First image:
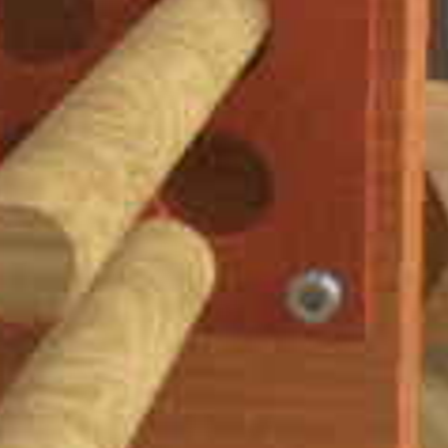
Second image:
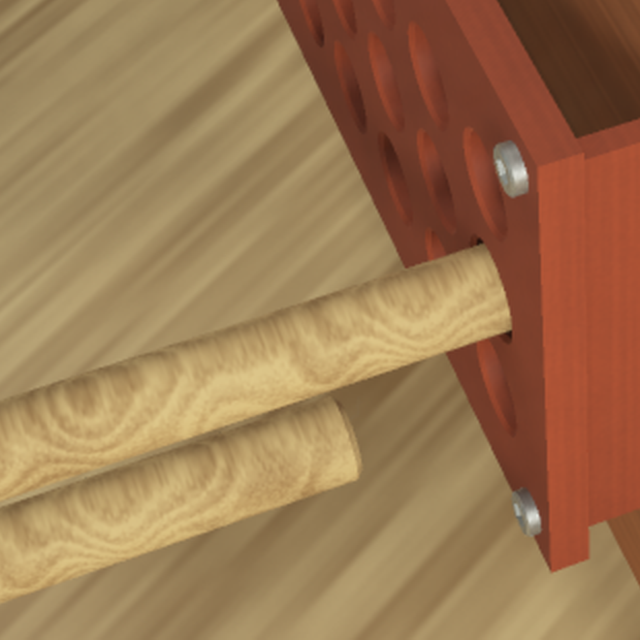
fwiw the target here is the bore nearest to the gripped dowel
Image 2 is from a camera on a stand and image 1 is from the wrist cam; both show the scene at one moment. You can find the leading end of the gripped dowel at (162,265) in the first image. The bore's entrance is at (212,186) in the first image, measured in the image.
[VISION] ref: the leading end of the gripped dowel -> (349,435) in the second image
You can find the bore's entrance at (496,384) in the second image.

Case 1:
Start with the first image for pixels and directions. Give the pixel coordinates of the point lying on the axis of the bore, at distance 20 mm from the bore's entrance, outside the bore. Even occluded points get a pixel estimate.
(170,255)
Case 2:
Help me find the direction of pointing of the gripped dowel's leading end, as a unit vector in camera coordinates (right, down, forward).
[-0.05, -0.33, 0.94]
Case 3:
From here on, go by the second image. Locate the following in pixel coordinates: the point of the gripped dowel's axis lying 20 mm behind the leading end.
(183,492)
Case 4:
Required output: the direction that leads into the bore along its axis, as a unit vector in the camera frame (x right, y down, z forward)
[0.92, -0.28, 0.27]
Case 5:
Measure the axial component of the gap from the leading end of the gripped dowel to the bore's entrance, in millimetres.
17.9
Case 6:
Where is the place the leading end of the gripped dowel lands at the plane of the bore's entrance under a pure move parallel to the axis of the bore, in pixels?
(493,386)
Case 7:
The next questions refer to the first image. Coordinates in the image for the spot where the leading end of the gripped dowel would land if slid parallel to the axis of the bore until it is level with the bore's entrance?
(201,203)
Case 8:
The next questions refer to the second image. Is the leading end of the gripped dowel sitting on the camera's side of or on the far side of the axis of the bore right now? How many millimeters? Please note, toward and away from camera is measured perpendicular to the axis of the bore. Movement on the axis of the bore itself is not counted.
2.3 mm to the far side
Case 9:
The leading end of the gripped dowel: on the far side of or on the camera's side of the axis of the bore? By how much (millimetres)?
2.3 mm to the far side
